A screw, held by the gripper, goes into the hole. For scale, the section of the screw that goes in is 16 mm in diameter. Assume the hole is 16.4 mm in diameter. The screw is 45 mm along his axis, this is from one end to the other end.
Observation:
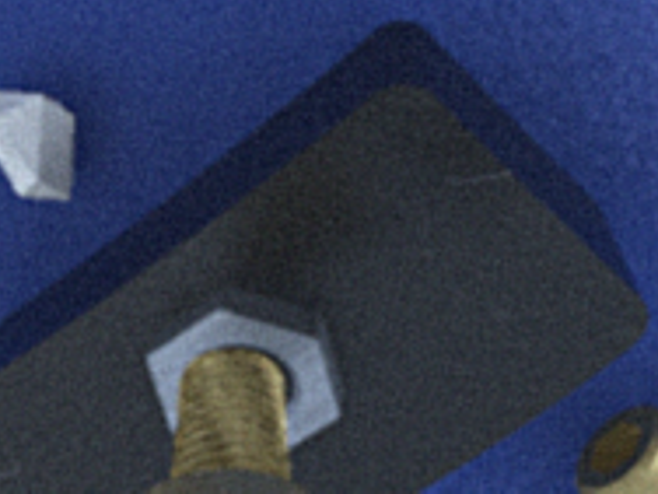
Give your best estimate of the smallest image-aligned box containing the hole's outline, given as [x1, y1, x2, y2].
[193, 349, 292, 426]
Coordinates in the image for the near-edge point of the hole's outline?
(252, 351)
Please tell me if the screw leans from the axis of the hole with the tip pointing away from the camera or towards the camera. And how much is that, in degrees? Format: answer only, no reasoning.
5.0° towards
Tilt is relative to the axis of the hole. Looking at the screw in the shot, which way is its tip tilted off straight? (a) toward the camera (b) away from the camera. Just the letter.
a
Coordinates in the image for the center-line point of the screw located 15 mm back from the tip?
(230, 447)
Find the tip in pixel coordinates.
(231, 382)
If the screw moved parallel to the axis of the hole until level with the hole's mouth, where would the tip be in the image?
(241, 345)
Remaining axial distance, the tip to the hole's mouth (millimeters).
11.4 mm
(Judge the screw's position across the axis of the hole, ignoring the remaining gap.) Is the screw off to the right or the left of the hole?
It's off to the left.
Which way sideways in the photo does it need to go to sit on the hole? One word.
right
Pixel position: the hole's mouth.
(242, 389)
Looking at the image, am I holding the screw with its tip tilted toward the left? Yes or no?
Yes
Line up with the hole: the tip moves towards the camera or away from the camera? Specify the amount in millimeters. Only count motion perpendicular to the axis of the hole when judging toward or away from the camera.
8.9 mm away
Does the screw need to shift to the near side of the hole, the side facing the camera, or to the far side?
far
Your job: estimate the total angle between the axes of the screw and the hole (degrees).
10.4
